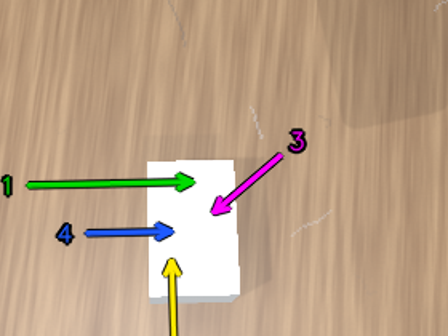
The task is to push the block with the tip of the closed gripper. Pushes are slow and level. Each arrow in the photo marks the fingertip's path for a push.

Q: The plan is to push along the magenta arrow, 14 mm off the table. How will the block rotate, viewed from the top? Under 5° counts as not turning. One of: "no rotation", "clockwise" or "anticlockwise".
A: anticlockwise
